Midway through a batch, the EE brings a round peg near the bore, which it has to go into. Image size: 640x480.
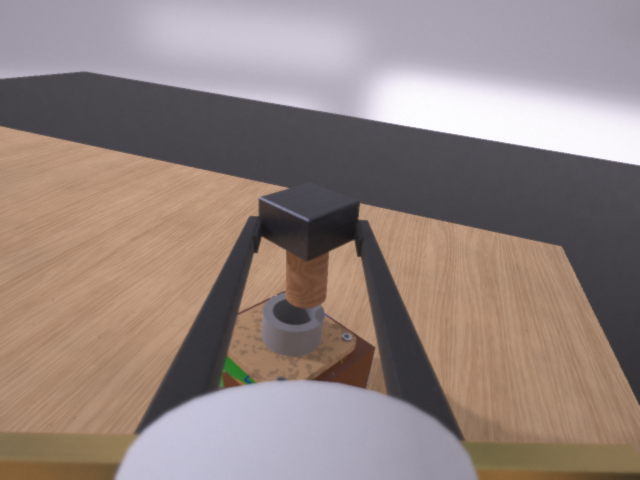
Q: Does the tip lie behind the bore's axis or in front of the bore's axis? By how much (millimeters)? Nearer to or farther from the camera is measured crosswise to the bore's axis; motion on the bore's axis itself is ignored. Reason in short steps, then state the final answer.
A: Tip at [306, 298], bore at [294, 311]
Gap along the axis ≈ 8.1 mm
Pushed straight in, it lands at [304, 311]
Its miss has a component of 0.9 px away from the viewer
Scale that way ≈ 1.22 px/mm
Offset = 0.9 / 1.22 = 0.7 mm
Final answer: behind, 0.7 mm
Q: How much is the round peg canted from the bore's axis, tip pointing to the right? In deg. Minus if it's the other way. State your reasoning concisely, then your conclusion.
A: Tip at [306, 298]
50 mm back along its center line: [309, 206]
If it were straight, that would be at [316, 207]
The difference has a component of 7.1 px to the left
At about 2.24 px/mm, that's 7.1 / 2.24 = 3.2 mm
Its tail end leans asin(3.2 / 50) = 4° that way, so its tip points to the right
Final answer: +4
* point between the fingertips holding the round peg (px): [308, 224]
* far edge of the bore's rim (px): [295, 298]
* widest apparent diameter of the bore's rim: 43 px
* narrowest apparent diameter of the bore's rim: 26 px
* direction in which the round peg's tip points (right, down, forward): [-0.04, 0.89, 0.46]
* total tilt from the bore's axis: 4 deg
